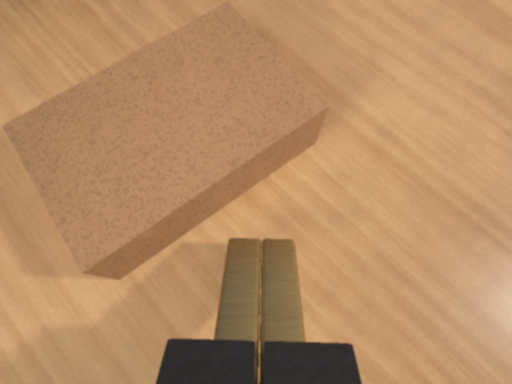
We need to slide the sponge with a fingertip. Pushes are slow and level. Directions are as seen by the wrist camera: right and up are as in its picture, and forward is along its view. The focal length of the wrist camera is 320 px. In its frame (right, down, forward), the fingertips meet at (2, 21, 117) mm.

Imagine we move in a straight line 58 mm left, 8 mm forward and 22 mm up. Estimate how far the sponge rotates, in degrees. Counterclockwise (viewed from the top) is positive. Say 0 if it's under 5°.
-31
